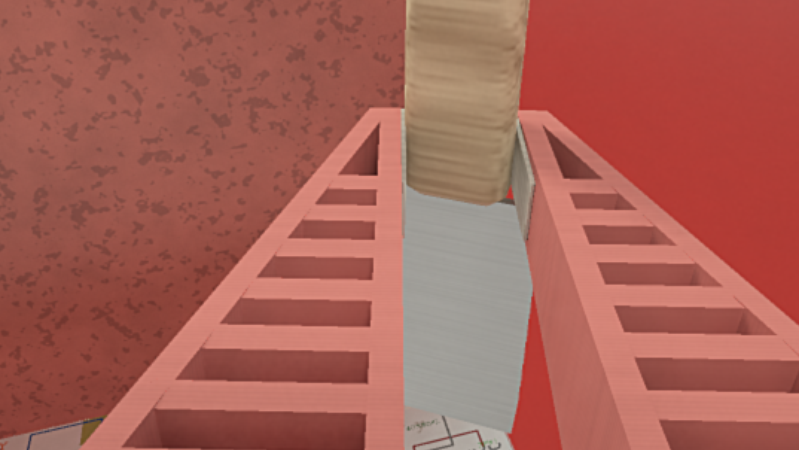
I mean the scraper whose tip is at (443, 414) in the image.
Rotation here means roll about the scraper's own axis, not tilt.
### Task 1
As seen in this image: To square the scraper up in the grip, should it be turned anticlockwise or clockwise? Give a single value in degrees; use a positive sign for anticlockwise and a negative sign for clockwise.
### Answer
17
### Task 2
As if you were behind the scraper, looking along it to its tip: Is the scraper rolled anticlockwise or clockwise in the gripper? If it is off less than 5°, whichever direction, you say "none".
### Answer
Clockwise
